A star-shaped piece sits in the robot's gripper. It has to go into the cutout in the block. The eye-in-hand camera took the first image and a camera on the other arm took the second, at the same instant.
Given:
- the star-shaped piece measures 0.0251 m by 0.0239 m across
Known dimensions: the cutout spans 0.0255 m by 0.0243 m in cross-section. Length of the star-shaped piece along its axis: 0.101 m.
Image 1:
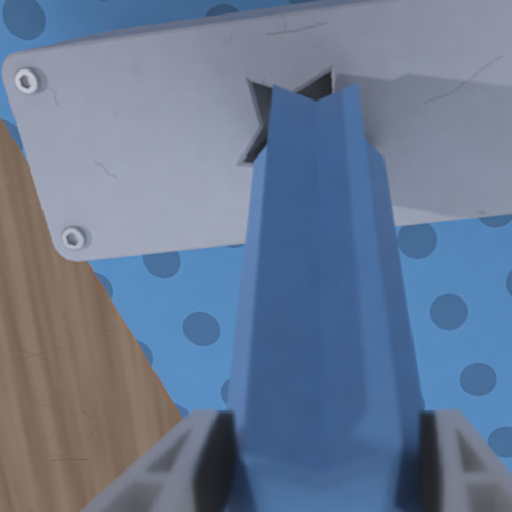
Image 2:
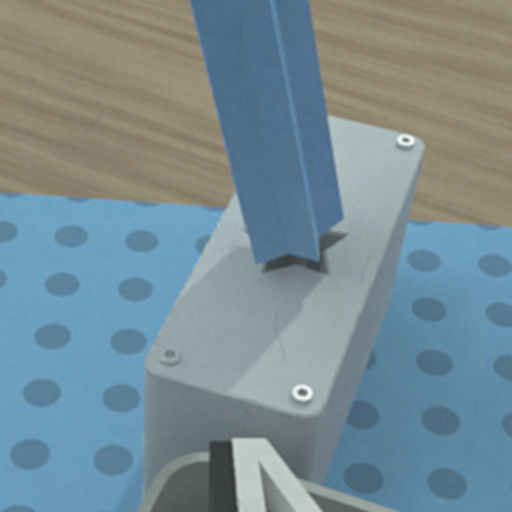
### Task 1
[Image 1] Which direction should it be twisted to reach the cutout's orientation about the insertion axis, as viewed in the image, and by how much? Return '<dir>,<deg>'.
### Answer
counterclockwise,7
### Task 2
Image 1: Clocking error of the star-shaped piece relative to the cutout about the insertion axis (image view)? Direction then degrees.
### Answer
CW 7 deg
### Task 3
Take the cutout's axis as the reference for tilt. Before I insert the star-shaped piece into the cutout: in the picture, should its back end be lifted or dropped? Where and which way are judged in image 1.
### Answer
Lifted
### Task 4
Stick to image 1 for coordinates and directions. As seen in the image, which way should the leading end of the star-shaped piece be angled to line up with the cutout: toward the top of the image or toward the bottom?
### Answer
bottom
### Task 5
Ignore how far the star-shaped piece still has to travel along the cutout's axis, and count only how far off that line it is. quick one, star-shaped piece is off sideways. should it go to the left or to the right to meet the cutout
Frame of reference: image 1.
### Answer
to the left
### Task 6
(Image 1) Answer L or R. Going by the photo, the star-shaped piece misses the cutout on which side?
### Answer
R
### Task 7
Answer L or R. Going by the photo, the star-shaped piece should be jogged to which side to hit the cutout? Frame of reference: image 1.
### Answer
L
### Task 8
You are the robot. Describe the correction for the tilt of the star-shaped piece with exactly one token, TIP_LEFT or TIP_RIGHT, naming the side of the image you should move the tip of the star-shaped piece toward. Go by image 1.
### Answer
TIP_RIGHT
